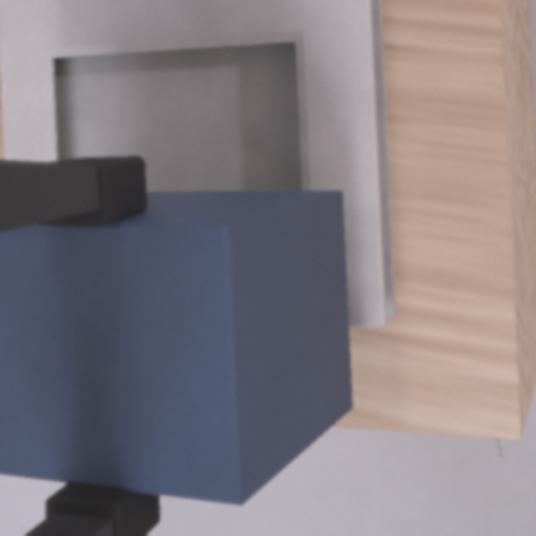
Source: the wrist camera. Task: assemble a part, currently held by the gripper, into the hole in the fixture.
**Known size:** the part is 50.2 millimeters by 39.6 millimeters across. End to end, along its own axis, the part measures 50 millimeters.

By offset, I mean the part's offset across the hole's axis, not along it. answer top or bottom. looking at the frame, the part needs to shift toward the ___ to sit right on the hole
top
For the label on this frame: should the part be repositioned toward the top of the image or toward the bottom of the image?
Top
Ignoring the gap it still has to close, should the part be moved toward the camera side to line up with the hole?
No
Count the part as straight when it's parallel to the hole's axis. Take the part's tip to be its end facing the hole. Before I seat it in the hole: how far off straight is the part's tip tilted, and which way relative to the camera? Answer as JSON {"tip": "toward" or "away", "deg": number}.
{"tip": "toward", "deg": 4.7}
